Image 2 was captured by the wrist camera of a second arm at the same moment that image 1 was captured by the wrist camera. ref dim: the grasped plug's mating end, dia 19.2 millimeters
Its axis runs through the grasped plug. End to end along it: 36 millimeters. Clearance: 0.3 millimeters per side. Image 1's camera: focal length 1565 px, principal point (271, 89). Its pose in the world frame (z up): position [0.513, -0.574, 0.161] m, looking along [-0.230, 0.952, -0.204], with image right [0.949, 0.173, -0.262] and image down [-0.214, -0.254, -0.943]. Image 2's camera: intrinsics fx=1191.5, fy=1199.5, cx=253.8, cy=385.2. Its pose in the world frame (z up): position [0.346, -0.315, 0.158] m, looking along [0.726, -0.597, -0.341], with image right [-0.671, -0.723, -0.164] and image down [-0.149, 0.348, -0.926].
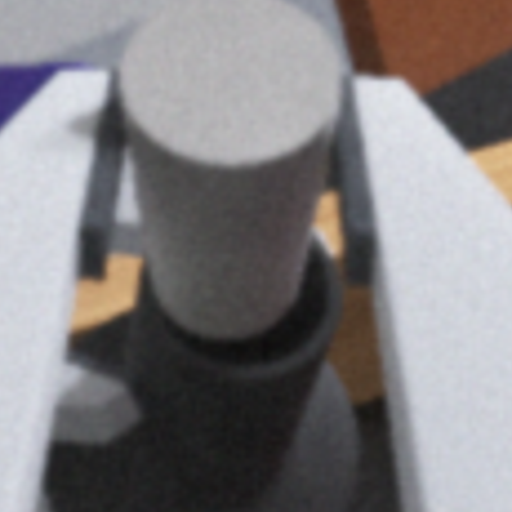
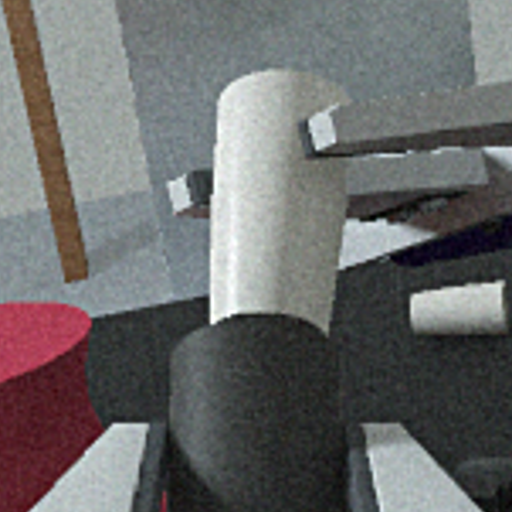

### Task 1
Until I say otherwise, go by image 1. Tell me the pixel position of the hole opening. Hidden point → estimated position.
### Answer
(242, 286)

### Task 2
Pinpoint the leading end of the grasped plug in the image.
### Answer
(225, 274)

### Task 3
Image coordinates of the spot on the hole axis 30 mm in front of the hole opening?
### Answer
(283, 132)

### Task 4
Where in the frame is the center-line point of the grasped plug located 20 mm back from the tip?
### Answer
(228, 172)

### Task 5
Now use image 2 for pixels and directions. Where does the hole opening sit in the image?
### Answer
(256, 357)

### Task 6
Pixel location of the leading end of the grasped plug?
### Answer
(268, 336)

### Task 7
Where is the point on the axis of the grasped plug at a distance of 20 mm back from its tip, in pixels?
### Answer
(279, 208)

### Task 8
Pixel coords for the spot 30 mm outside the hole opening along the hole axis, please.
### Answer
(256, 177)

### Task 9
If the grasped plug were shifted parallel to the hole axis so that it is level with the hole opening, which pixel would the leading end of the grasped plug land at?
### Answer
(268, 353)

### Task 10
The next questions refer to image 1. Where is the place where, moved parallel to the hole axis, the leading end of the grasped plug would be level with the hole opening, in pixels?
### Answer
(222, 286)

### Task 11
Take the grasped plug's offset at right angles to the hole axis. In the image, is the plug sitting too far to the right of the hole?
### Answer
No

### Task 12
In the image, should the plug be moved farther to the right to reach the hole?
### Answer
Yes

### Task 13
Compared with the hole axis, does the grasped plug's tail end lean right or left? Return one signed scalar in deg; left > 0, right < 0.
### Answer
6

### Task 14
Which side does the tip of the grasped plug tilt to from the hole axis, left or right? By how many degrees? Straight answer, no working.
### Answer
Right, 6°

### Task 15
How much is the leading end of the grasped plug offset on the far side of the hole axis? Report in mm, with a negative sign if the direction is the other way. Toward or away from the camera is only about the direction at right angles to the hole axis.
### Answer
-0.6

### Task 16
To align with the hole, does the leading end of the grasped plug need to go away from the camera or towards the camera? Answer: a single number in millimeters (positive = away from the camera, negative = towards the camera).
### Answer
0.6
